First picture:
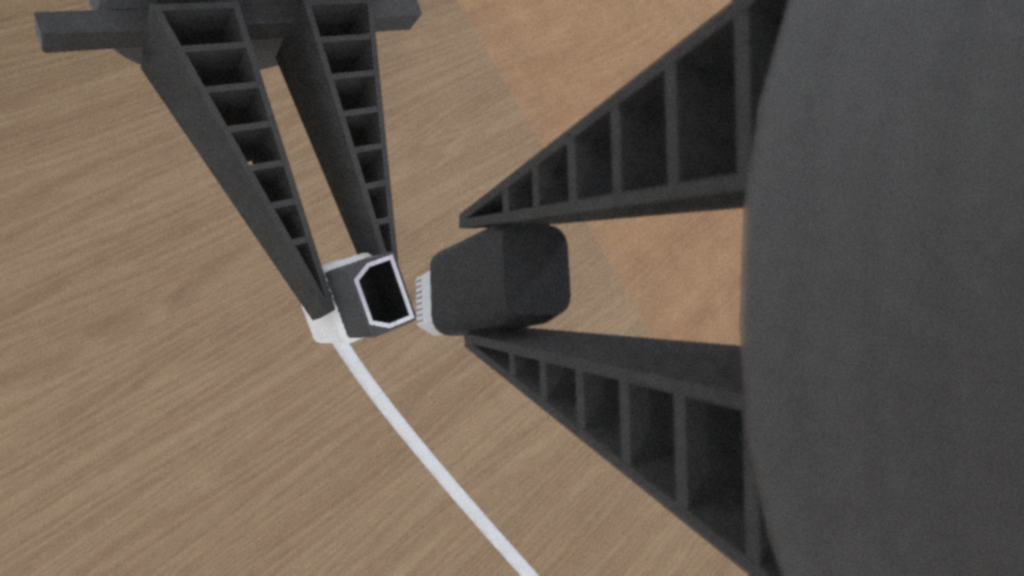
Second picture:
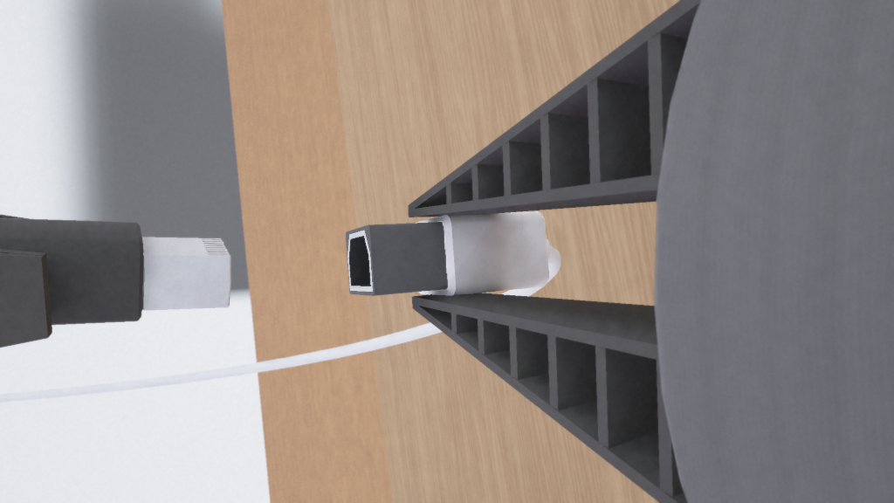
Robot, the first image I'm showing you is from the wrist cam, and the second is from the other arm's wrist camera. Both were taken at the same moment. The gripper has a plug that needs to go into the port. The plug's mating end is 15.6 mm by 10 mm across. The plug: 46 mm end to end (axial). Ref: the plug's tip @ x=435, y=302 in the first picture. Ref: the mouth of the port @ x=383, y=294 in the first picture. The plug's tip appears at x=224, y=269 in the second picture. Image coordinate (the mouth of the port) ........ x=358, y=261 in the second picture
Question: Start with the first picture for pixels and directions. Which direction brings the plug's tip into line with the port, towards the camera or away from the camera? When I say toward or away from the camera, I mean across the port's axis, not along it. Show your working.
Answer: The first picture: tip at x=435, y=302, port at x=383, y=294
The second picture: tip at x=224, y=269, port at x=358, y=261
Let g be the gap along the axis, d the offset away from the first picture's camera, and s the offset downward in the first picture
s ≈ 3.6 mm
In the first picture it looks 11.9 mm out along the axis: 0.42 g + 0.91 d - 0.02 s = 11.9
In the second picture it looks 27.2 mm out along the axis: 0.96 g + 0.06 d + 0.26 s = 27.2
Solving: g = 27.3 mm, d = 0.5 mm
Answer: Towards

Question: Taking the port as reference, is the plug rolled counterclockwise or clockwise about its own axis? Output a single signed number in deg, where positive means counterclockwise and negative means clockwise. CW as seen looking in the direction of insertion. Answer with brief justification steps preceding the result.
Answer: Across its tip, its midline runs from x=434, y=270 to x=436, y=335
Matched to the port, that would run from x=423, y=272 to x=447, y=333
So it's rolled about 22° clockwise
Answer: -22

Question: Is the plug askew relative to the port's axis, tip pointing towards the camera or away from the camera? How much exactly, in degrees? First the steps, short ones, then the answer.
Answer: If it were straight, the plug would be seen about 29° from end-on
It's seen about 24° from end-on
Its tail end leans 29 - 24 = 5° towards the camera, so its tip points away from the camera
Answer: 5° away

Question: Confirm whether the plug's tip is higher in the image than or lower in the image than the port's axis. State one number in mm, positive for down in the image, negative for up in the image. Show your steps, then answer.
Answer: Tip at x=435, y=302, port at x=383, y=294
Gap along the axis ≈ 27.2 mm
Pushed straight in, it lands at x=386, y=307
Its miss has a component of 13.3 px down in the image
Scale that way ≈ 3.7 px/mm
Offset = 13.3 / 3.7 = 3.6 mm
Answer: +3.6

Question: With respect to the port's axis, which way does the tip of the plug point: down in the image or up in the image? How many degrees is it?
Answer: 6° down

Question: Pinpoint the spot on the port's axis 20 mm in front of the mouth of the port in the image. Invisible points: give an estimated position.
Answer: x=417, y=289

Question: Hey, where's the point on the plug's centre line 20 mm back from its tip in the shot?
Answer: x=472, y=290

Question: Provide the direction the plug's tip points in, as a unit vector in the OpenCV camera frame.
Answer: [-0.50, 0.14, 0.86]

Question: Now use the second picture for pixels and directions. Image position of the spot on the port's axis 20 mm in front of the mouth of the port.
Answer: x=263, y=268

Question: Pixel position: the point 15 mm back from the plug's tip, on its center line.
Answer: x=141, y=270

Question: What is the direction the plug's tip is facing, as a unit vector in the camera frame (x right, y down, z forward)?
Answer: [0.86, 0.01, 0.51]

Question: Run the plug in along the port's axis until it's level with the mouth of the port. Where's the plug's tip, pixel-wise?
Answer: x=354, y=261

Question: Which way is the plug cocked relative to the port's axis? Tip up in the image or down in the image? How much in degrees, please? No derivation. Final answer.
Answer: 4° down
